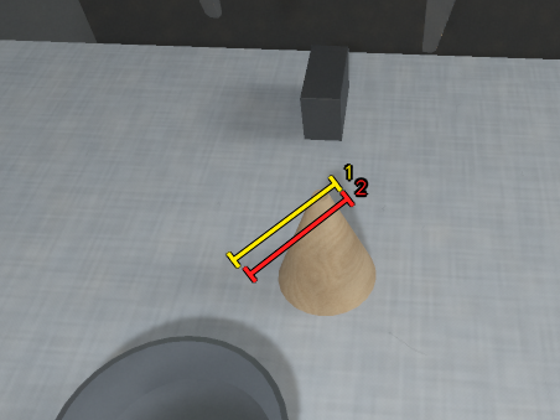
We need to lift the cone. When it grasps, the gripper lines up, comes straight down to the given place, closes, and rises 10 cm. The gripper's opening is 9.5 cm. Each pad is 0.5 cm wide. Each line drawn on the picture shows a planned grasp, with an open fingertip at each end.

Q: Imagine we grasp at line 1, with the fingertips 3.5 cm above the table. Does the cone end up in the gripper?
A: No.
